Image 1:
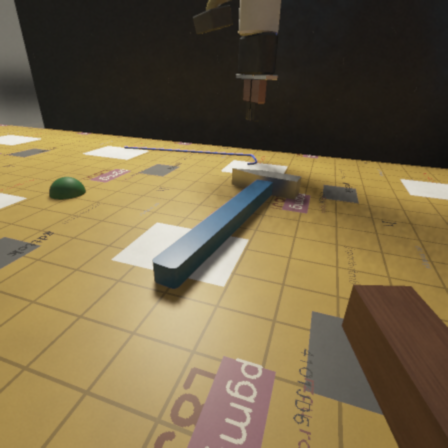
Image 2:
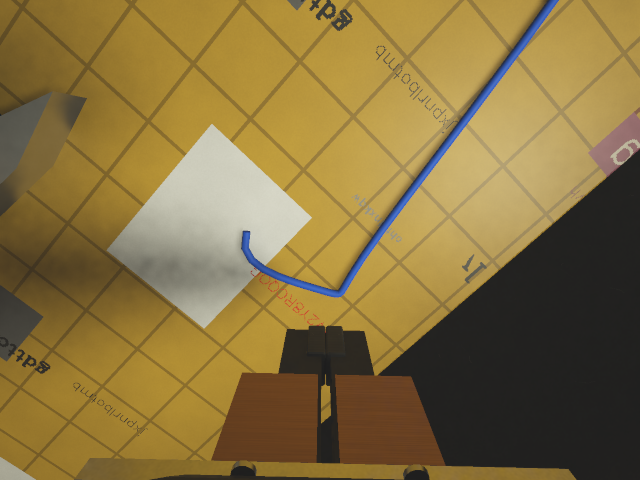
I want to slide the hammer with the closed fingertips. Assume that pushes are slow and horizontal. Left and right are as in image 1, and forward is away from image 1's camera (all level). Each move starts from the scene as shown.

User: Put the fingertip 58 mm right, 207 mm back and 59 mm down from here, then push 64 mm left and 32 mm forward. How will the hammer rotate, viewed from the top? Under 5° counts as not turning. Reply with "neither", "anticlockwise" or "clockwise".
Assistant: anticlockwise

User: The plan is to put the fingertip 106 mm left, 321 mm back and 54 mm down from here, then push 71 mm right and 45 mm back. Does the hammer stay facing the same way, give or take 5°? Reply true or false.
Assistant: false

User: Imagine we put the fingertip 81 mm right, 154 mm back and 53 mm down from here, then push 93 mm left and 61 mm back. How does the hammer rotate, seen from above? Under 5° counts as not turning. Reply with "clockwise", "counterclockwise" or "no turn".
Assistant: clockwise

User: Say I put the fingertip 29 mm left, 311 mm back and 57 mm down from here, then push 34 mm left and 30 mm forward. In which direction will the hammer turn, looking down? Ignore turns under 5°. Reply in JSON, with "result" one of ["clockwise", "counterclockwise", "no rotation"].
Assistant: {"result": "clockwise"}
